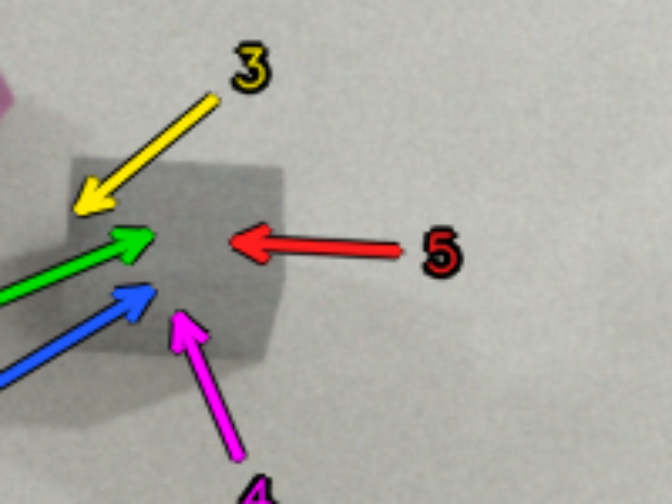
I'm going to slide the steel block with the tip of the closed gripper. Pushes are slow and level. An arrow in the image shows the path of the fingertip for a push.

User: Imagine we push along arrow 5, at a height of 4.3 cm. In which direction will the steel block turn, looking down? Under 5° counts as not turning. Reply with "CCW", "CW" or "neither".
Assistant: neither
